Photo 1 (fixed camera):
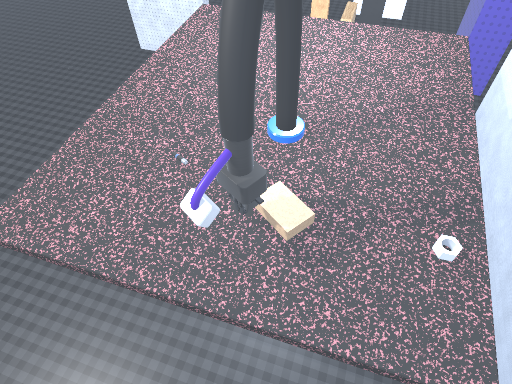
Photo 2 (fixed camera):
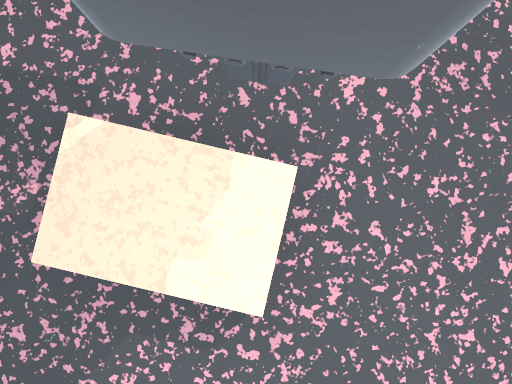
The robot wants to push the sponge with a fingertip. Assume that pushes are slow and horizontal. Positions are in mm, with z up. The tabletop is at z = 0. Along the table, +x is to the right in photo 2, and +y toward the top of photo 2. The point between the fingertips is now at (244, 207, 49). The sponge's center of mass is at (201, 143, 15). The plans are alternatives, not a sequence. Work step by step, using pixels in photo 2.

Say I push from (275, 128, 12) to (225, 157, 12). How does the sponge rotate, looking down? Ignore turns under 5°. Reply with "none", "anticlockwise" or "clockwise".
Center of mass: (171, 213)
Path: (326, 245) to (222, 185)
Looking along the push, its line passes 23 mm right of the center of mass.
Pushing on the right turns it counterclockwise.
Answer: anticlockwise

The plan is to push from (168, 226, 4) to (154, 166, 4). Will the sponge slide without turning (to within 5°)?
Center of mass: (171, 213)
Path: (112, 49) to (83, 168)
Looking along the push, its line passes 51 mm right of the center of mass.
Pushing on the right turns it counterclockwise.
Answer: No.
